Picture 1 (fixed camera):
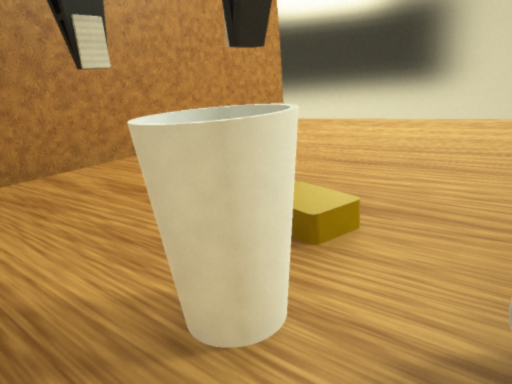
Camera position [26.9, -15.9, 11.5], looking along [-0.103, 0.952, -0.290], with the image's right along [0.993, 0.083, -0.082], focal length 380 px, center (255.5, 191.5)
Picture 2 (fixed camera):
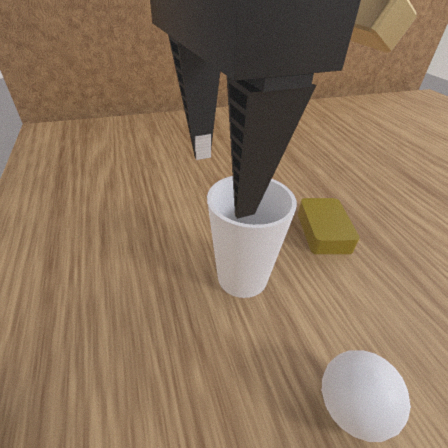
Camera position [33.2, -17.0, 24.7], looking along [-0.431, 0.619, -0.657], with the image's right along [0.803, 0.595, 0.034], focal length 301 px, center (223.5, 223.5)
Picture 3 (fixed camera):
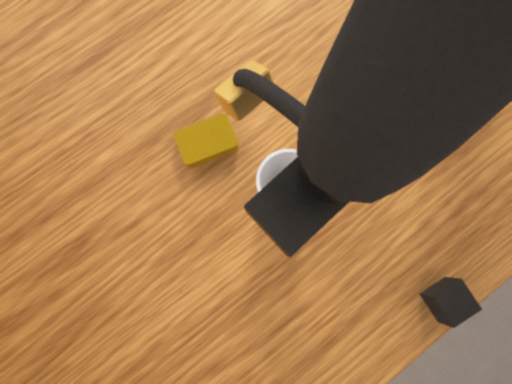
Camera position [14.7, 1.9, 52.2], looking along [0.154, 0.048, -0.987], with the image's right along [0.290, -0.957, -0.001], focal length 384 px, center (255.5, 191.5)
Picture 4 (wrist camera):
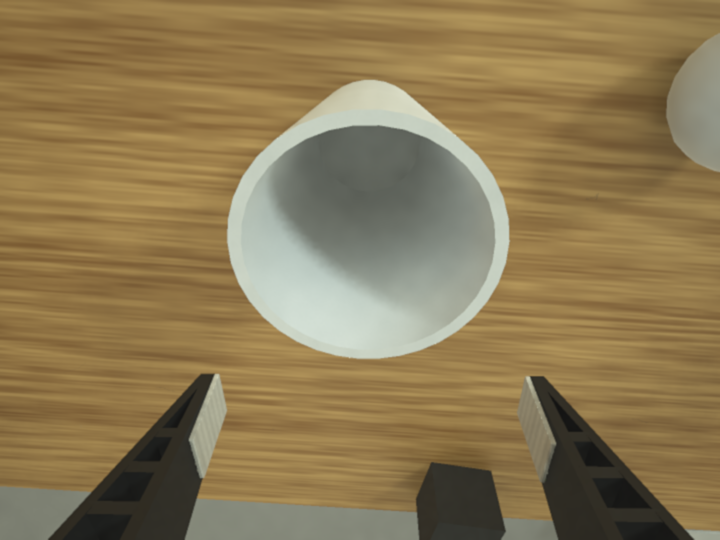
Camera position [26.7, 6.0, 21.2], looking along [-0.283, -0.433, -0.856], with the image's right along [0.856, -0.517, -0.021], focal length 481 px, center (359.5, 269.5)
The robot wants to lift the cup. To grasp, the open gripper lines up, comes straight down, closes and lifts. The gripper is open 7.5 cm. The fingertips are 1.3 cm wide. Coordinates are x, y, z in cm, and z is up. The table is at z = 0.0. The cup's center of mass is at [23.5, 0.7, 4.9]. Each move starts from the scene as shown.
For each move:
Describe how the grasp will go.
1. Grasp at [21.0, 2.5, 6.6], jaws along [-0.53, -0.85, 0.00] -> It slips out as the fingers close.
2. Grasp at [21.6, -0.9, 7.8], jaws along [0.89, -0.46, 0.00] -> A finger hits the cup on the way in.
